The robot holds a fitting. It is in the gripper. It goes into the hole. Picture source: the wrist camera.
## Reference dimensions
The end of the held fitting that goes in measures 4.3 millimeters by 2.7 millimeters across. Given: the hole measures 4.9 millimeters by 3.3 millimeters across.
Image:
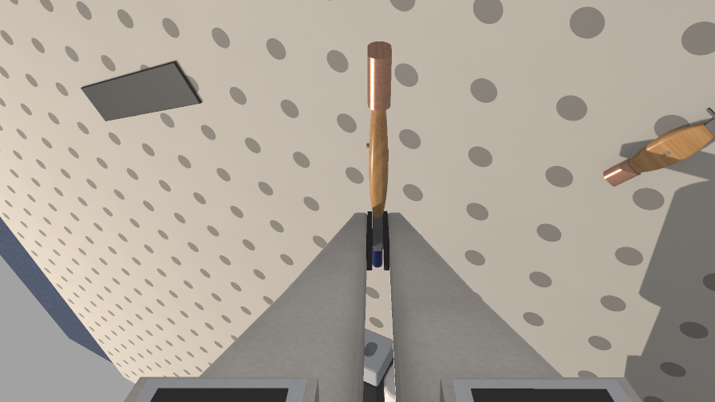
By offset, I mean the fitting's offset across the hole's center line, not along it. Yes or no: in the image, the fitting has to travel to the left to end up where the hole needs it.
Yes
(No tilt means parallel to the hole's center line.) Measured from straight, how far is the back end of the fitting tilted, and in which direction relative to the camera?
2.1°, away from the camera
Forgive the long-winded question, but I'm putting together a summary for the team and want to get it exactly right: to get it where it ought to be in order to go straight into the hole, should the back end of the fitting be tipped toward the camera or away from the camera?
Toward
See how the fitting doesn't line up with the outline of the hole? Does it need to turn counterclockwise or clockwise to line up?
clockwise
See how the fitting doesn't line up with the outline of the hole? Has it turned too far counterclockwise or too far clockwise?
counterclockwise
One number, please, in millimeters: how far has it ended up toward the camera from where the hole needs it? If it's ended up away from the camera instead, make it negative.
-10.0 mm
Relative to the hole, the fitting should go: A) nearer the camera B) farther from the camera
A
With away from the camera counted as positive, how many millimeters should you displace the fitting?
-10.0 mm
